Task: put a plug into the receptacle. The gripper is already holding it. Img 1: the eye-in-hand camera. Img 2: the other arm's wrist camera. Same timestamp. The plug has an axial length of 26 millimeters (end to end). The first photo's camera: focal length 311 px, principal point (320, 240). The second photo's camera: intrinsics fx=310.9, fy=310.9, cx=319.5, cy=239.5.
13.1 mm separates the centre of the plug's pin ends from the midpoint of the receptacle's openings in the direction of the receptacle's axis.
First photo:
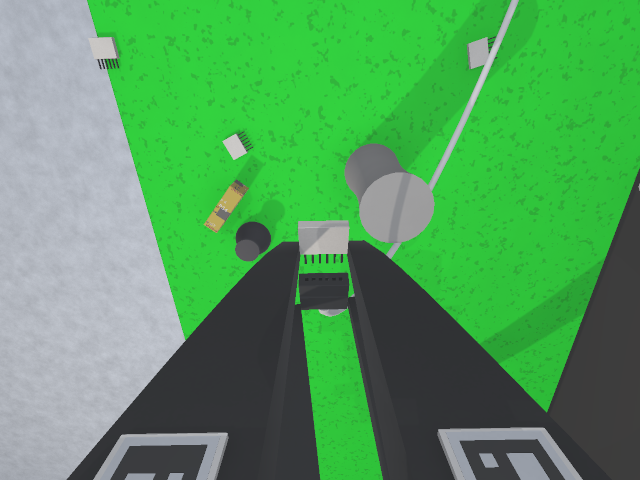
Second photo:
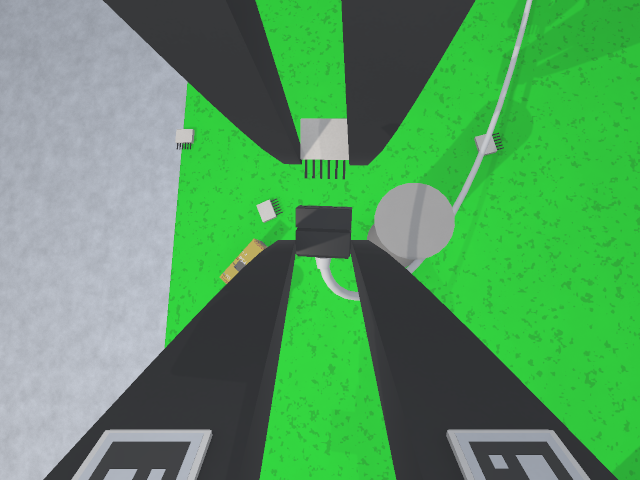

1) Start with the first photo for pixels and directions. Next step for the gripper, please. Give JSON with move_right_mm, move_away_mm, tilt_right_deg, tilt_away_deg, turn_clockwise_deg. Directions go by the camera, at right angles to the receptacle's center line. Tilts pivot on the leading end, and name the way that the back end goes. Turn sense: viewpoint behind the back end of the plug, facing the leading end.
{"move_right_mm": 0.0, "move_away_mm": 0.0, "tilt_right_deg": 0, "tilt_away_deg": 0, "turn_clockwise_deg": 0}
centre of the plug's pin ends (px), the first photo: (323, 262)
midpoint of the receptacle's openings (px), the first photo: (323, 279)
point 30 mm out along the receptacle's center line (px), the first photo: (323, 238)
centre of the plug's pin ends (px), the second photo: (324, 178)
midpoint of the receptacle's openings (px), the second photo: (324, 207)
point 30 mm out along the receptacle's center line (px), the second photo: (325, 140)
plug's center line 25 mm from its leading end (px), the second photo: (325, 120)
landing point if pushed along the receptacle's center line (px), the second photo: (324, 207)
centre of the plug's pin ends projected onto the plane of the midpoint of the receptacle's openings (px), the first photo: (323, 279)
